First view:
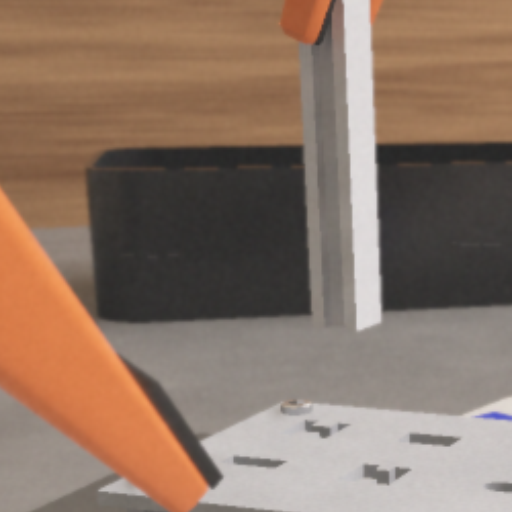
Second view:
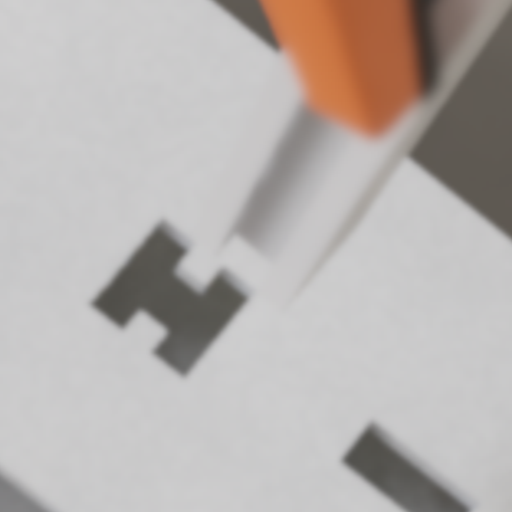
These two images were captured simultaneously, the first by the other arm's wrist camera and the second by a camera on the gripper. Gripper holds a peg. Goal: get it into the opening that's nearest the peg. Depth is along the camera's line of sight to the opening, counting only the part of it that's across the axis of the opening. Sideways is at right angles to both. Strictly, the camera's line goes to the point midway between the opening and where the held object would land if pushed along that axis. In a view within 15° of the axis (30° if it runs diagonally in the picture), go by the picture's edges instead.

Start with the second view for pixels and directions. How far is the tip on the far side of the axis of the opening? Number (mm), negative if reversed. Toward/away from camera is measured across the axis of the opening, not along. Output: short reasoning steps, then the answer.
The second view: tip at (273, 232), opening at (173, 297)
The first view: tip at (347, 324), opening at (375, 474)
Let g be the gap along the axis, d the offset away from the second view's camera, and s the offset to the right in the second view
s ≈ 3.5 mm
In the second view it looks 6.2 mm out along the axis: 0.3 g + 0.95 d - 0.03 s = 6.2
In the first view it looks 21.5 mm out along the axis: 0.95 g - 0.29 d + 0.09 s = 21.5
Solving: g = 22.2 mm, d = -0.4 mm
So: -0.4
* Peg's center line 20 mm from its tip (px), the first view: (341, 184)
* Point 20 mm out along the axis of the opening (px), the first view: (370, 340)
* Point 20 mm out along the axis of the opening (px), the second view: (219, 209)
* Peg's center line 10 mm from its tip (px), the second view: (304, 180)
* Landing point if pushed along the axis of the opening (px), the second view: (216, 327)
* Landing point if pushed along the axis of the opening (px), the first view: (353, 472)
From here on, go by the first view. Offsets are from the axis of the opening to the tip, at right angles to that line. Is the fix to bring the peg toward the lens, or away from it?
Toward the lens, 1.4 mm.
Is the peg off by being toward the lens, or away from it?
Away from the lens, 1.4 mm.
